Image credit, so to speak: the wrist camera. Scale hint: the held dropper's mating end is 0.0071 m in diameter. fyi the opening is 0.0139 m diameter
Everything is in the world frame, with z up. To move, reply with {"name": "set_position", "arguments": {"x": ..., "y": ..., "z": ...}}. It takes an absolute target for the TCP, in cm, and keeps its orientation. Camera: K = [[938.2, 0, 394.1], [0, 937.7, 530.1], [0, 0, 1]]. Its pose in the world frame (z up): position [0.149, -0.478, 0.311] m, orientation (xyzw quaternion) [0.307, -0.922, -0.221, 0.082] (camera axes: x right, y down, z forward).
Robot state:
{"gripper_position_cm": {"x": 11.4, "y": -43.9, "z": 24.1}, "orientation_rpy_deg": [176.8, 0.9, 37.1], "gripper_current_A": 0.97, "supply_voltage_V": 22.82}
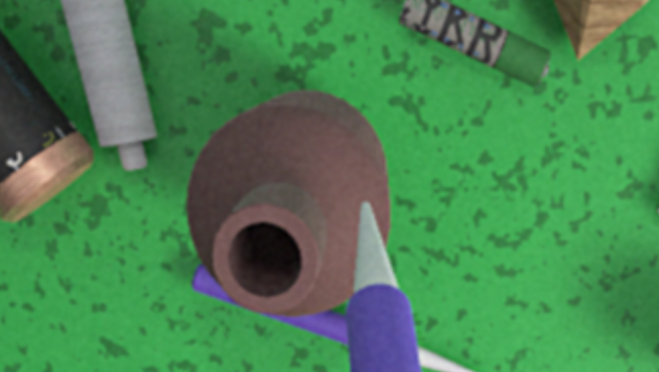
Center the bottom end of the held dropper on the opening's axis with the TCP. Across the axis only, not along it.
{"name": "set_position", "arguments": {"x": 12.1, "y": -41.7, "z": 24.1}}
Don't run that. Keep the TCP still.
{"name": "set_position", "arguments": {"x": 11.4, "y": -43.9, "z": 24.1}}
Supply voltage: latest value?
22.82 V
